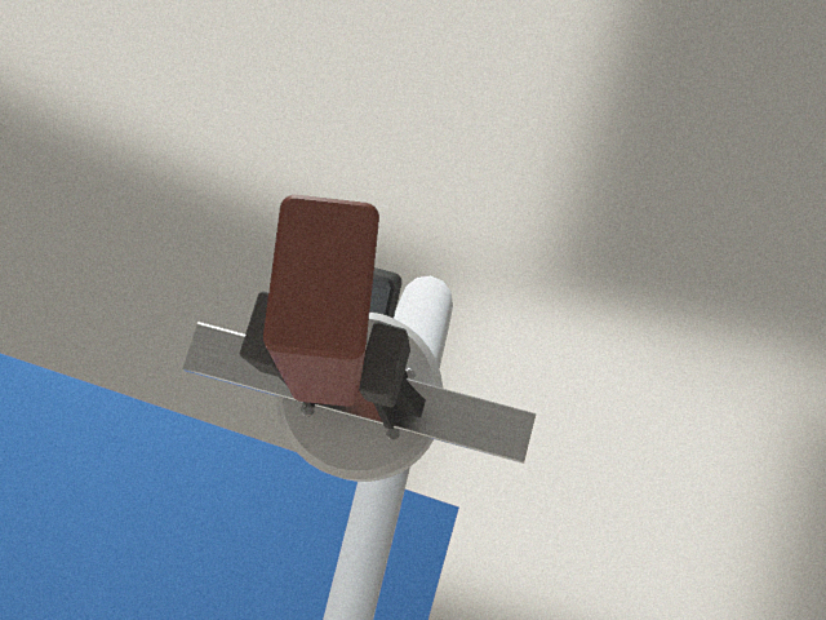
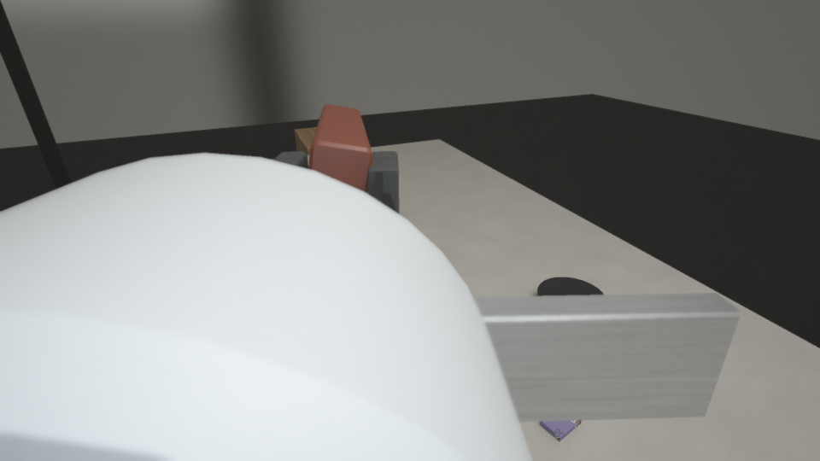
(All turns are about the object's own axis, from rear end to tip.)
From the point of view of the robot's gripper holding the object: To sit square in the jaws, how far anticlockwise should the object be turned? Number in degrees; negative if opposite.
10

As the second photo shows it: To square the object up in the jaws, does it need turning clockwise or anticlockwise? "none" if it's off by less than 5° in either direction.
anticlockwise

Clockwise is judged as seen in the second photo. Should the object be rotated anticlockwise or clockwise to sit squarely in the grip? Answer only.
anticlockwise

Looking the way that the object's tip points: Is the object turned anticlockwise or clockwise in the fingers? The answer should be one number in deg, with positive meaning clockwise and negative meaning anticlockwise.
10

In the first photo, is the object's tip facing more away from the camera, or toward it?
toward
